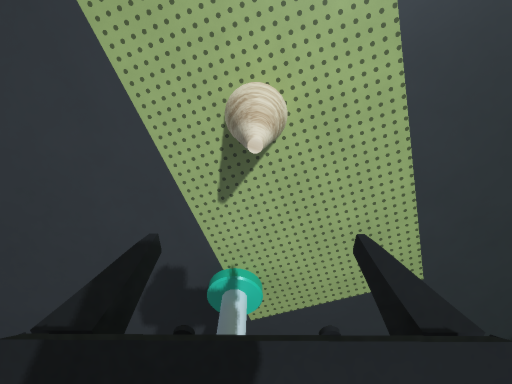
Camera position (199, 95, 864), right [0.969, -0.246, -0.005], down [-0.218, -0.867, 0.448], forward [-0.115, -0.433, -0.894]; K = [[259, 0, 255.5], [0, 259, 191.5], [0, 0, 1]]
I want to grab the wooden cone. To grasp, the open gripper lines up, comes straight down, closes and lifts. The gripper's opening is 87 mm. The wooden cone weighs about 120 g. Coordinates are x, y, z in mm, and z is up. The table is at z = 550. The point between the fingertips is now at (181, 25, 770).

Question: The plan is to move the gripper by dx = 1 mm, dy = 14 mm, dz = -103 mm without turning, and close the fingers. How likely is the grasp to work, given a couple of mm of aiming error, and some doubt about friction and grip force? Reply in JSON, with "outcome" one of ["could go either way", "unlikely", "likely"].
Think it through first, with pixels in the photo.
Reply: Open fingertips: (198, 145) and (310, 145)
Their height above the table: 117 mm
Way in: clear.
The fingers overlap it by 5 mm from their tips.
Width at the pads: 14 mm
Once gripped, the pads press on it about 15° from head-on.
Weight: about 120 g
Center of mass: (255, 122), 1 mm horizontally from the middle of where it's gripped
The pads can hold that.
Answer: {"outcome": "likely"}

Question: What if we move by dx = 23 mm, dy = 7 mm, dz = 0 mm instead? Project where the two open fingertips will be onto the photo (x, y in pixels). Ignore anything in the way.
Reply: (202, 218) and (406, 219)

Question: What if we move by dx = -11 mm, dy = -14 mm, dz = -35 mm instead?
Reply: (171, 228) and (317, 228)

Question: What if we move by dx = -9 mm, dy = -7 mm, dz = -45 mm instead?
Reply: (175, 208) and (316, 208)

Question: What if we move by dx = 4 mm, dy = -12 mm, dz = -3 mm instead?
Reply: (180, 255) and (362, 256)

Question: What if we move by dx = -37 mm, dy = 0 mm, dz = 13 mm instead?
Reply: (67, 278) and (275, 279)

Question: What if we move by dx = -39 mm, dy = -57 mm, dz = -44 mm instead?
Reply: (162, 277) and (285, 277)

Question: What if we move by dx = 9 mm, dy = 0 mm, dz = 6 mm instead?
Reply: (174, 247) and (380, 248)
